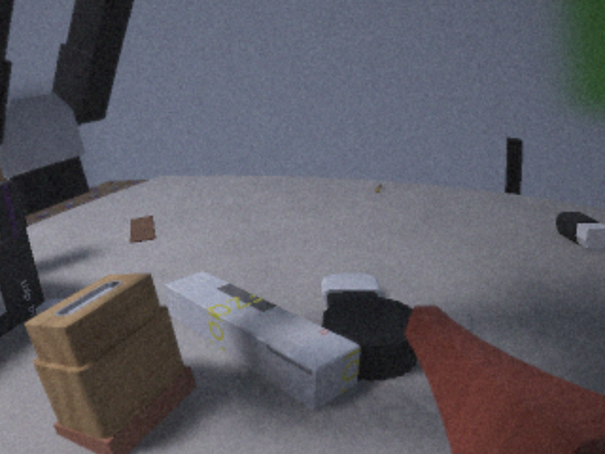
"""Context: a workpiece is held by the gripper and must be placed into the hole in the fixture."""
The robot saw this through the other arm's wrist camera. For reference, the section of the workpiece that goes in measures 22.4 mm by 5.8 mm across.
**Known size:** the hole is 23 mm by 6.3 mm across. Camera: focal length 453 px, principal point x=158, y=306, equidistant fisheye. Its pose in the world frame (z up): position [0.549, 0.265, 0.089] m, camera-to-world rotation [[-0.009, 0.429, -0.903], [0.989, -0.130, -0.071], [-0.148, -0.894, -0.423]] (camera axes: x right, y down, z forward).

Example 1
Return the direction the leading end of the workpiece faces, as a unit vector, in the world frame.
[0.08, 0.12, -0.99]
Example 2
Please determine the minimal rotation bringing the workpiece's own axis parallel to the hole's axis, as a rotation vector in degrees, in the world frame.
[0, 0, 0]
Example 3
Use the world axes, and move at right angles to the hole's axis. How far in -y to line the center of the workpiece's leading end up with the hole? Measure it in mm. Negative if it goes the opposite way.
0
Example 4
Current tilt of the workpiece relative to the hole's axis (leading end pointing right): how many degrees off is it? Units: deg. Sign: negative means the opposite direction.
0
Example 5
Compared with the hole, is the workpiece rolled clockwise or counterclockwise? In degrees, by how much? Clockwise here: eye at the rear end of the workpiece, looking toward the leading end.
0 degrees
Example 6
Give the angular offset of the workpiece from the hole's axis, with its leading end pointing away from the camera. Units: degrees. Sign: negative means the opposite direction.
0
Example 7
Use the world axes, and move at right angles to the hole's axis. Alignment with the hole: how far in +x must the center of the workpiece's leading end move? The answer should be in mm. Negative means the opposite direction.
0
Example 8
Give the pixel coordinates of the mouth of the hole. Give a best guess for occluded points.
x=89, y=297
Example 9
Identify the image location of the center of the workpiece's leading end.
x=58, y=202
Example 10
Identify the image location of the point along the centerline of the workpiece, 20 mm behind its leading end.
x=37, y=134
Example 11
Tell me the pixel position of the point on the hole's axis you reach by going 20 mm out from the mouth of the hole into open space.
x=67, y=232
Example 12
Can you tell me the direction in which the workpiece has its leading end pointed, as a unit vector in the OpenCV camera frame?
[0.27, 0.90, 0.34]
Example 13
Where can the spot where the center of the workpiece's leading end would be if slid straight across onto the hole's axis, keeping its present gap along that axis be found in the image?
x=58, y=202
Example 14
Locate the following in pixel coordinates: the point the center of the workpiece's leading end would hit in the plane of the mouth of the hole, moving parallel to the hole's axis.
x=89, y=297
